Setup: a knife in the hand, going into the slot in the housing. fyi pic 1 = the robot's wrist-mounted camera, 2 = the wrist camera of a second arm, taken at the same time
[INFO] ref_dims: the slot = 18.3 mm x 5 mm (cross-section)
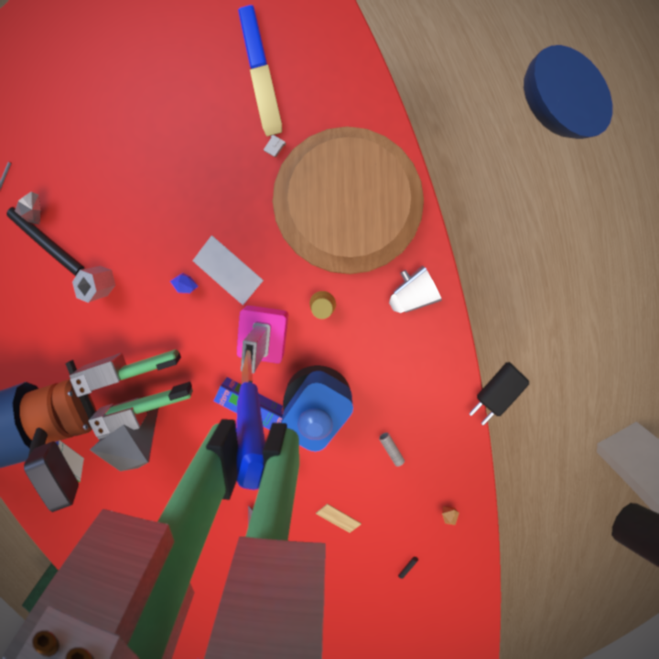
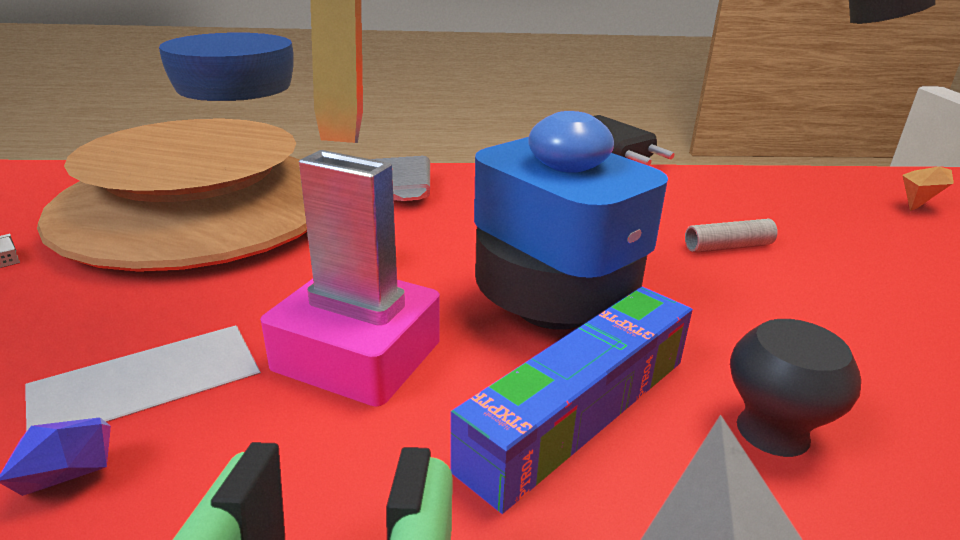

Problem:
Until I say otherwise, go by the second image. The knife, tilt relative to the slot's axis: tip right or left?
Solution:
left
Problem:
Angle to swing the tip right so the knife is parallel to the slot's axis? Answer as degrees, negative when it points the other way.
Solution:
3
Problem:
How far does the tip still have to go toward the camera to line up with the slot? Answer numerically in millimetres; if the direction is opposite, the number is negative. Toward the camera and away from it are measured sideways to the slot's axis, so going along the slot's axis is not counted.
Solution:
0
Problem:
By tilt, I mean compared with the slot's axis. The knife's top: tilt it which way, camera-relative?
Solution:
Toward the camera.
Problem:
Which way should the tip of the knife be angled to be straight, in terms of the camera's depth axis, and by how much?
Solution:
Away from the camera, 15°
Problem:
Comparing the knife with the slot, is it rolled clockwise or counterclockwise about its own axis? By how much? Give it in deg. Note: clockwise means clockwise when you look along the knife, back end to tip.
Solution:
10 degrees clockwise
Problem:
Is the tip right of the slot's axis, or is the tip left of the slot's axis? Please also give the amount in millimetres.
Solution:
1 mm left
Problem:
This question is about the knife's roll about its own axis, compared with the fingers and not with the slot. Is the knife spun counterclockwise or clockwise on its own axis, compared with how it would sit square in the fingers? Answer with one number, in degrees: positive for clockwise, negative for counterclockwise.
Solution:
16
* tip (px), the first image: (245, 358)
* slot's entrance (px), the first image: (248, 357)
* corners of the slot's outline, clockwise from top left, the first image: (246, 344), (252, 345), (251, 369), (244, 368)
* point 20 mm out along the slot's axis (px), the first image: (241, 367)
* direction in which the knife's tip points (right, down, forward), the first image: [-0.24, -0.20, 0.95]
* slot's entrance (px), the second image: (345, 161)
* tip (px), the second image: (338, 141)
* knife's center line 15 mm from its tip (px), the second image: (337, 82)
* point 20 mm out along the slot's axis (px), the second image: (338, 86)
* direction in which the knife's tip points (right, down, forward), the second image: [-0.03, 0.97, 0.25]
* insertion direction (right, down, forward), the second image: [-0.03, 0.87, 0.50]
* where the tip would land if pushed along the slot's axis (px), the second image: (340, 161)
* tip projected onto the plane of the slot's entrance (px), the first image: (247, 355)
